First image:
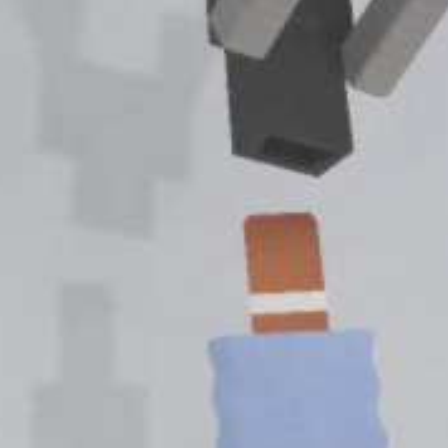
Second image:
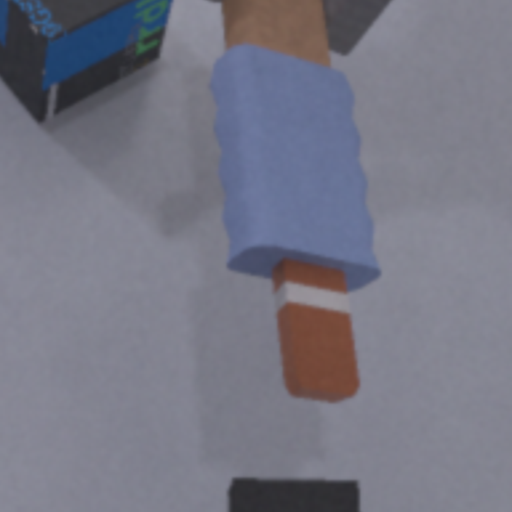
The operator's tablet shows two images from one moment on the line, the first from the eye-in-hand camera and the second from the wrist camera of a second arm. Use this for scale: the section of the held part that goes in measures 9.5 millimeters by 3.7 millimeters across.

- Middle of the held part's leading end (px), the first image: (277, 217)
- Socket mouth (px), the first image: (293, 153)
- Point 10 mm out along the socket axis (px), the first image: (299, 219)
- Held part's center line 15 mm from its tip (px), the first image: (288, 329)
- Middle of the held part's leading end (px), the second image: (320, 396)
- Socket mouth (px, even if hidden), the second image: (291, 486)
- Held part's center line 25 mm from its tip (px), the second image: (297, 210)
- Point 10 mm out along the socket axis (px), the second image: (288, 402)
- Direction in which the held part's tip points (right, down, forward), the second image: [0.05, 0.87, -0.49]
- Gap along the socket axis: 10.7 mm
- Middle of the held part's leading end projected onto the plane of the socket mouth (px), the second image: (324, 486)
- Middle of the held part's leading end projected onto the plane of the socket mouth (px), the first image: (271, 145)
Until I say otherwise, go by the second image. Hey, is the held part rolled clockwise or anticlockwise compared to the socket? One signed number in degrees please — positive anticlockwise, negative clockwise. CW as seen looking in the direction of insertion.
30
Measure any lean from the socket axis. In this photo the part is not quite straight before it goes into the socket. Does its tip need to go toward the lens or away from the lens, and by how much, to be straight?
Away from the lens, 4°
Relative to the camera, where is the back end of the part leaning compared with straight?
Away from the camera
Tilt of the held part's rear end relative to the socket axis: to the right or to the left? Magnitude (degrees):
4° left
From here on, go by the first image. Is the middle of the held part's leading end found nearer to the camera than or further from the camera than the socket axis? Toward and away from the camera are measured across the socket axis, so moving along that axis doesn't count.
Nearer
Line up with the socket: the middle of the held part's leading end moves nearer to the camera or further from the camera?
Further
